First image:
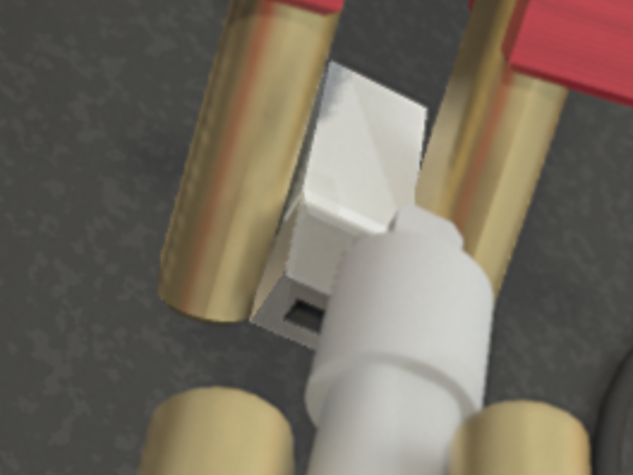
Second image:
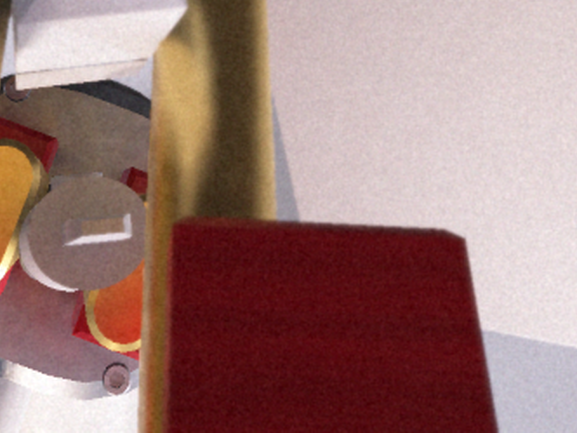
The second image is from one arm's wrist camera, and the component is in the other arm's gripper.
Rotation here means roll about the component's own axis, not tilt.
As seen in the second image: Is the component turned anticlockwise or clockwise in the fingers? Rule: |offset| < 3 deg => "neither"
Anticlockwise
